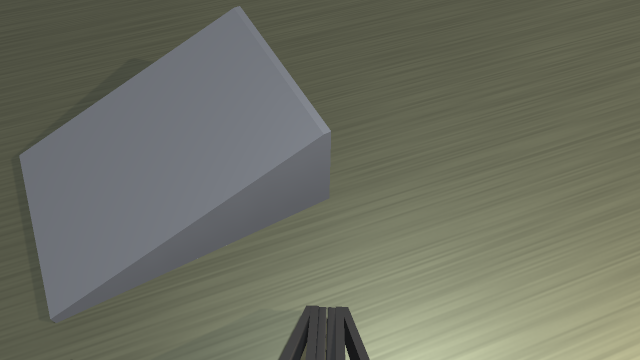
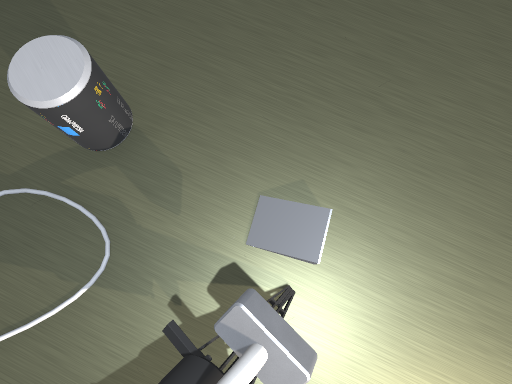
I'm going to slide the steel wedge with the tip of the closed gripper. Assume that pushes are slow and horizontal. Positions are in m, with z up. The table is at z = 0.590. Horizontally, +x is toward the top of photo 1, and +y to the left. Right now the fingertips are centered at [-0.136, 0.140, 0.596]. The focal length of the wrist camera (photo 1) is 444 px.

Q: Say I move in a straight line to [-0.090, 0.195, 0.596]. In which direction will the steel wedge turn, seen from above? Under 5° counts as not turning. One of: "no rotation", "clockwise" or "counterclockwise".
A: clockwise

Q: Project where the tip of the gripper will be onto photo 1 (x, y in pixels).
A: [136, 160]

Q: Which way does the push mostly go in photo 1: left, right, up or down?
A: left
